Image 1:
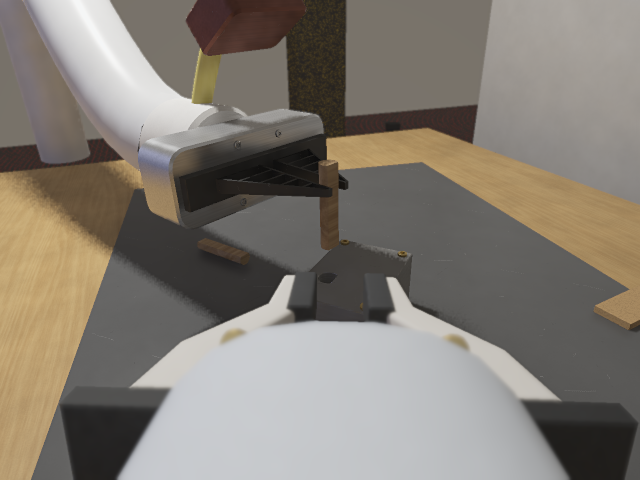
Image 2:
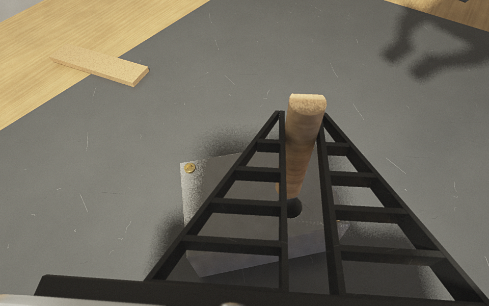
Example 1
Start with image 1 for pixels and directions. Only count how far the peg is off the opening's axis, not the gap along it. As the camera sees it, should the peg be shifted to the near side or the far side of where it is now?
the near side

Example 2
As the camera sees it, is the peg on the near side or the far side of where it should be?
the far side

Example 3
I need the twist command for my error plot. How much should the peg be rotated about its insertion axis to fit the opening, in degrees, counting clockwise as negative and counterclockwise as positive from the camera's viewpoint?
15°

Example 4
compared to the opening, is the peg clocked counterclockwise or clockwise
clockwise

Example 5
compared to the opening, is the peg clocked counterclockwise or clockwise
clockwise

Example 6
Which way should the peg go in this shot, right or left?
It should go left.

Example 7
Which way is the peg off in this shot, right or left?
It's off to the right.

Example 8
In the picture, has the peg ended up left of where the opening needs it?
No
